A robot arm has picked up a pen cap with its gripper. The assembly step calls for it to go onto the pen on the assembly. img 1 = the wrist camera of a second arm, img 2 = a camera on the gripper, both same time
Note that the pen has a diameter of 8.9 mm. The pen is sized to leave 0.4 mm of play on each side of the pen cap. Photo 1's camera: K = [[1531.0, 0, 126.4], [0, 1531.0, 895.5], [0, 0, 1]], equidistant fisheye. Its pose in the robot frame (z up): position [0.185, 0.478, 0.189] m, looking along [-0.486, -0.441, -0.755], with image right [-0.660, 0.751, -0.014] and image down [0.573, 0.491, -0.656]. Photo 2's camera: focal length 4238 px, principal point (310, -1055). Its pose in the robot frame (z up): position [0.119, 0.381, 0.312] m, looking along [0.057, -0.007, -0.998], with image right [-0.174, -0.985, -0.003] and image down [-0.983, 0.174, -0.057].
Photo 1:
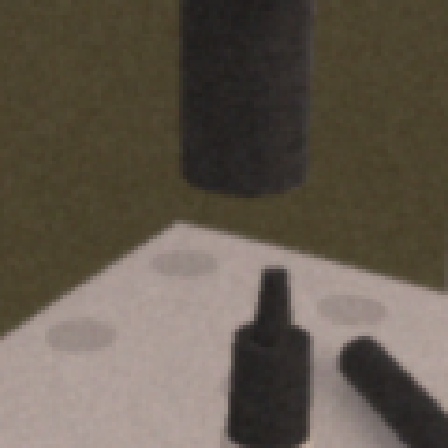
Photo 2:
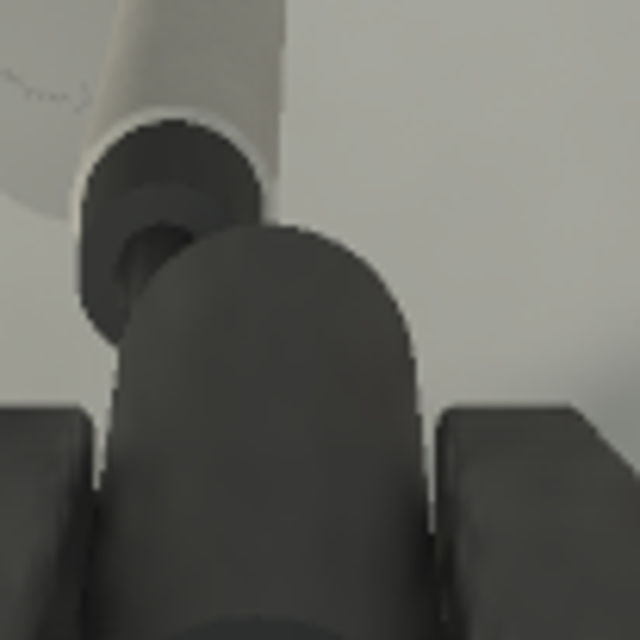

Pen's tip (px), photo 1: (275, 271)
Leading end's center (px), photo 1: (244, 174)
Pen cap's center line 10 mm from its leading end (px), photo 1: (245, 79)
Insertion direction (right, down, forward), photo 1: [0.01, 0.66, 0.75]
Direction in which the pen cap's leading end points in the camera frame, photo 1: [0.02, 0.66, 0.75]
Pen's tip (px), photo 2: (157, 317)
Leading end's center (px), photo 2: (266, 375)
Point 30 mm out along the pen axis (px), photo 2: (125, 534)
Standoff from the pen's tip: 8.9 mm
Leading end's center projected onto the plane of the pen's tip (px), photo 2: (269, 318)
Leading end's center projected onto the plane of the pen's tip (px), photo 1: (242, 255)
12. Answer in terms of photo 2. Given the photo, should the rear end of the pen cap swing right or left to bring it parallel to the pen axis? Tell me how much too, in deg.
0°
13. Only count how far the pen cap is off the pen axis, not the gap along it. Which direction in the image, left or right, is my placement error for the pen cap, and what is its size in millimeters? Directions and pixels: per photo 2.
Right, 4.9 mm
